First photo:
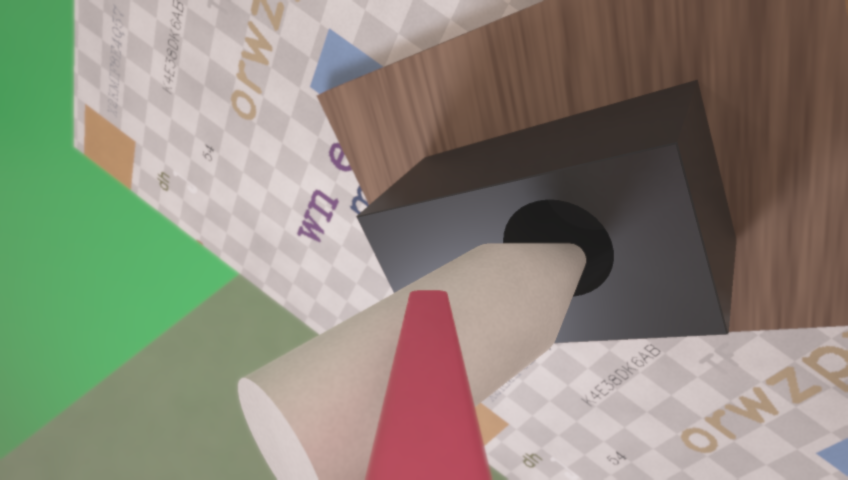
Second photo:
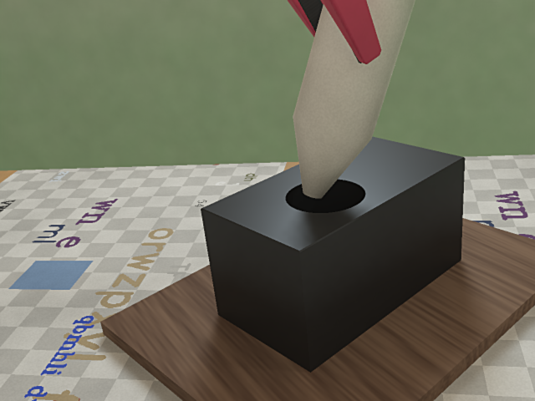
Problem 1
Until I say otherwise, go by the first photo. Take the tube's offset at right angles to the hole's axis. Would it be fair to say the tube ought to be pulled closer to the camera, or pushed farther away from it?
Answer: pushed
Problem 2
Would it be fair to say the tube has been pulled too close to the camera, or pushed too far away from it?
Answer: pulled
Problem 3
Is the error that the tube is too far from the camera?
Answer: No
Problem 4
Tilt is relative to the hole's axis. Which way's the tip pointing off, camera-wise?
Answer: Toward the camera.
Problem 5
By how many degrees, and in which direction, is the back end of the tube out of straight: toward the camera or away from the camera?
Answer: 6°, away from the camera
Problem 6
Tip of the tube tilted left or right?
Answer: Right
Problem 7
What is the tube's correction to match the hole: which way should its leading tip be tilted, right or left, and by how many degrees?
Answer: Left, 20 degrees
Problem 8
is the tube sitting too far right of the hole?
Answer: yes
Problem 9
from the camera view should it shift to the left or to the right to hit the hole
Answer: to the left
